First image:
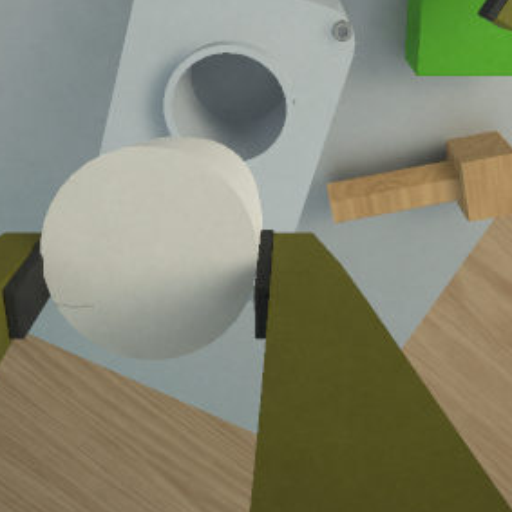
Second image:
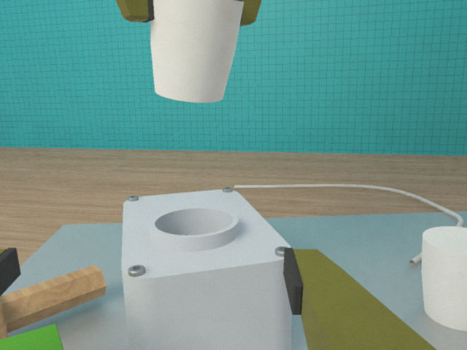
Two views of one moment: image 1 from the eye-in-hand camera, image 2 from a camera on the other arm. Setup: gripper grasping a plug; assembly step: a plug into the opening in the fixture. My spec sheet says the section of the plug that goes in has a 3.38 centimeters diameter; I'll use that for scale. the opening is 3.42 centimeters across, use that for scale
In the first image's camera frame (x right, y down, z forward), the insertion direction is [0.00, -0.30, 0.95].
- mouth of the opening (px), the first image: (229, 109)
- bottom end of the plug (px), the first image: (194, 201)
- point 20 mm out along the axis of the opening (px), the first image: (222, 131)
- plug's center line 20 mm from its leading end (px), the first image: (173, 225)
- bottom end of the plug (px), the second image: (189, 93)
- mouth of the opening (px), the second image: (194, 220)
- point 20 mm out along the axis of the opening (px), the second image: (191, 176)
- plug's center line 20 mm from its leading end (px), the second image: (193, 44)
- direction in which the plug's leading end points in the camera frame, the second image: [-0.13, 0.91, 0.39]
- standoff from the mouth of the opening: 54.5 mm
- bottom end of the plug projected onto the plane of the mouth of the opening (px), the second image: (195, 216)
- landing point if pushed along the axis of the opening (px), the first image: (221, 122)
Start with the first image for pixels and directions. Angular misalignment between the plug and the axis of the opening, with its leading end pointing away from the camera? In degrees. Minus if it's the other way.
11
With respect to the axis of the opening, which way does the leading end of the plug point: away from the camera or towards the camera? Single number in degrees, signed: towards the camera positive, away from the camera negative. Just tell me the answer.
-11
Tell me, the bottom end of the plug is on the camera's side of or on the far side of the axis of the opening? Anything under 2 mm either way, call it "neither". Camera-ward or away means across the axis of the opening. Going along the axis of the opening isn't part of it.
far side
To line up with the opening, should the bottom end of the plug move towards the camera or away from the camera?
towards
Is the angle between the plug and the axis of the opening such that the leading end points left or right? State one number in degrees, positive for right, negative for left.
7
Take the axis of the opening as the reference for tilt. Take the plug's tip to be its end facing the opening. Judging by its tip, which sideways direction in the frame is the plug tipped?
Right
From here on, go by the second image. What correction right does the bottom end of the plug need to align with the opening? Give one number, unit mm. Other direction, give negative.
-0.6
